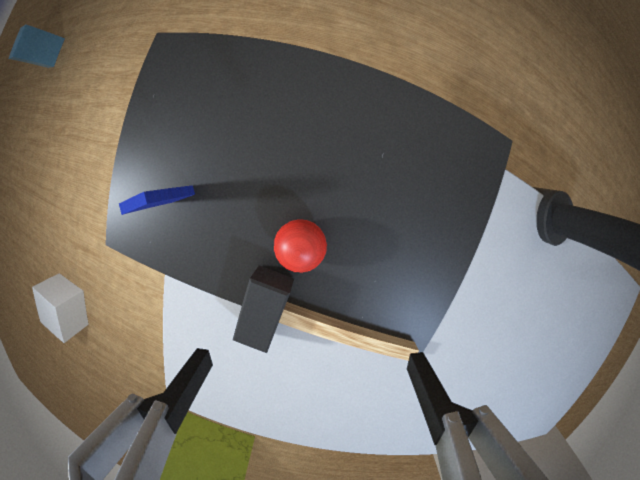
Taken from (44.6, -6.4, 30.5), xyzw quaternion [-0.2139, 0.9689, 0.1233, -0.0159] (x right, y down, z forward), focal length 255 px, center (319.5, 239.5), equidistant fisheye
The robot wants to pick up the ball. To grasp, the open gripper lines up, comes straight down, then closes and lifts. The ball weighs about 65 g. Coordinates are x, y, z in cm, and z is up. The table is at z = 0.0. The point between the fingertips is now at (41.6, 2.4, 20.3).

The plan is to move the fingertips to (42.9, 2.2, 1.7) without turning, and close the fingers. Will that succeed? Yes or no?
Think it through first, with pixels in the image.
Open fingertips: (263, 250) and (353, 250)
Their height above the table: 1.7 cm
Way in: clear.
The fingers overlap it by 4.2 cm from their tips.
Width at the pads: 5.8 cm
Once gripped, the pads press on it about 10° from head-on.
Weight: about 65 g
Center of mass: (300, 245), 0.9 cm horizontally from the middle of where it's gripped
The pads can hold that.
Answer: Yes

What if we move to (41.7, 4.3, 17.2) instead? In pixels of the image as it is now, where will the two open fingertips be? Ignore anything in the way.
(220, 346) and (378, 350)

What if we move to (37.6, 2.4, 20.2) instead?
(276, 383) and (456, 373)
